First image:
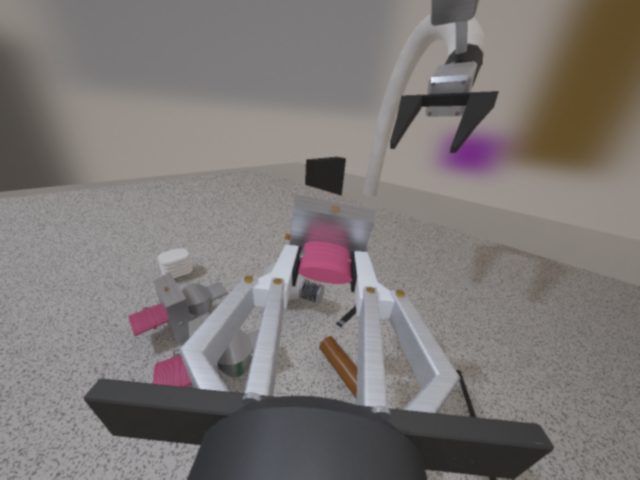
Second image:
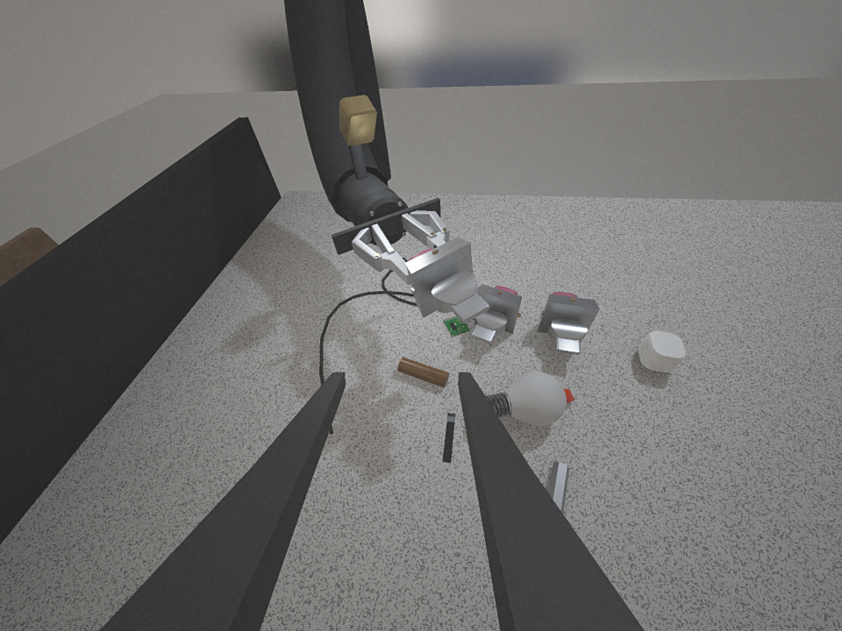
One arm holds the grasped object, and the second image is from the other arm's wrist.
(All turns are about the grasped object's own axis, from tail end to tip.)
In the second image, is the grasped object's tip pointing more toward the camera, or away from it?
Toward
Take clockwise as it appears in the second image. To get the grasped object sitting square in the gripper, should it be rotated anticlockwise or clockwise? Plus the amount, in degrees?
6° clockwise
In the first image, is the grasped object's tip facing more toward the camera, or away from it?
Away
